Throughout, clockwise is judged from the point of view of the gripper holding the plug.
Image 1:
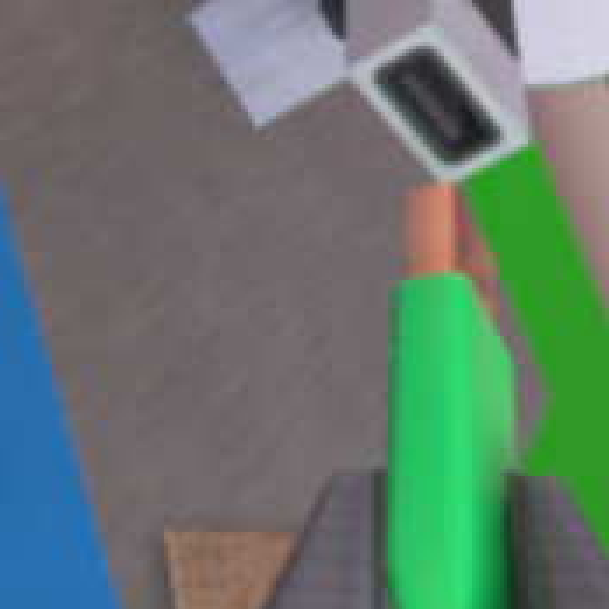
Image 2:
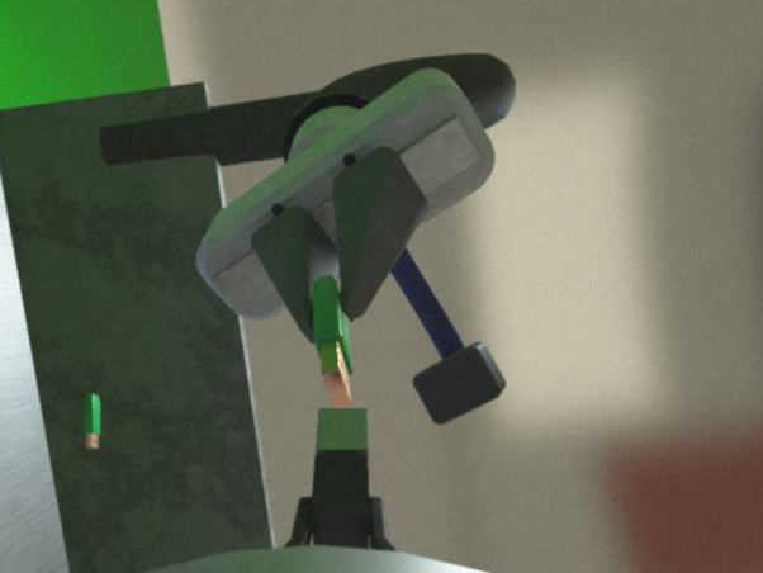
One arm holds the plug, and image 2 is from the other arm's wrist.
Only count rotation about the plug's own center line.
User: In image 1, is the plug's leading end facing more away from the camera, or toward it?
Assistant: away
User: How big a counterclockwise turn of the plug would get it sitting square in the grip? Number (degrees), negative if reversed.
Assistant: -21
